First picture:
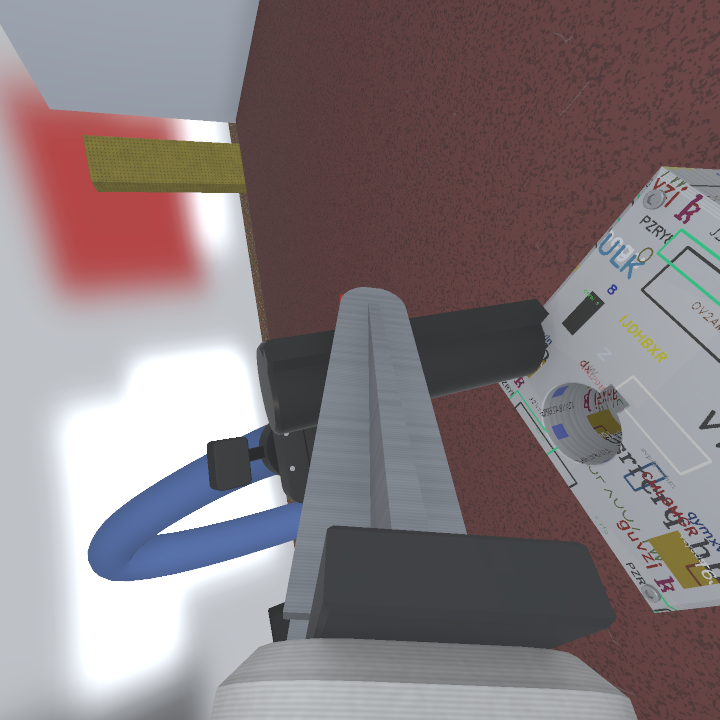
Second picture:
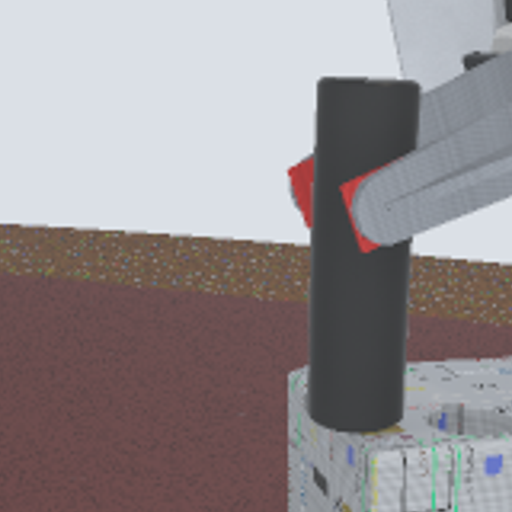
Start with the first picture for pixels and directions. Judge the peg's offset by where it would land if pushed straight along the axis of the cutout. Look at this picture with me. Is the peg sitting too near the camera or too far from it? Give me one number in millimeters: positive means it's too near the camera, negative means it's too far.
-10.4 mm
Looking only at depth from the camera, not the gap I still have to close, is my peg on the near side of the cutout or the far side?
It's on the far side.
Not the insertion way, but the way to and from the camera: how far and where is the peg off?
10.4 mm too far from the camera
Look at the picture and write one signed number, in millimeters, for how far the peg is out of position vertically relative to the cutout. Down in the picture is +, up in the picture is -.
-32.5 mm
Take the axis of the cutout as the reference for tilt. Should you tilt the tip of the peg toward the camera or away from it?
away
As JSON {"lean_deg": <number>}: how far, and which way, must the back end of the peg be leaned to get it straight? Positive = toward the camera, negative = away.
{"lean_deg": 3}
